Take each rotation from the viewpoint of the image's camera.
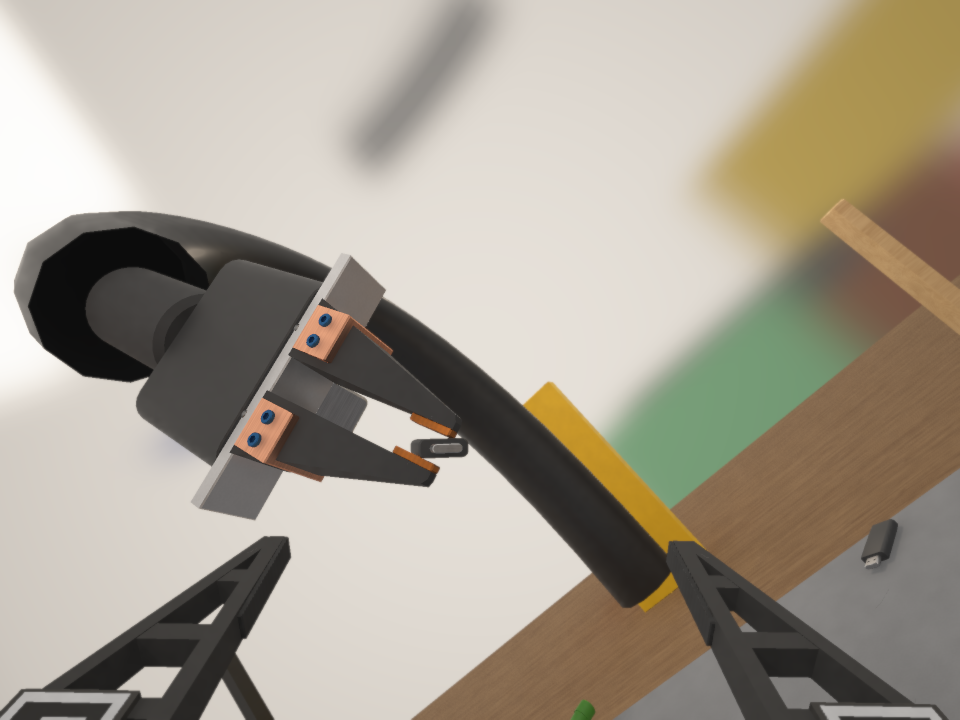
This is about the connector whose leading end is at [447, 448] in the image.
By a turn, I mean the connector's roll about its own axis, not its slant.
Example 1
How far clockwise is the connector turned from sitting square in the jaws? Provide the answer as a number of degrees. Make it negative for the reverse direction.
-28.0
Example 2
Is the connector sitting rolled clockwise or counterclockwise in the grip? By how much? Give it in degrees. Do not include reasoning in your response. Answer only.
counterclockwise, 28.0 deg
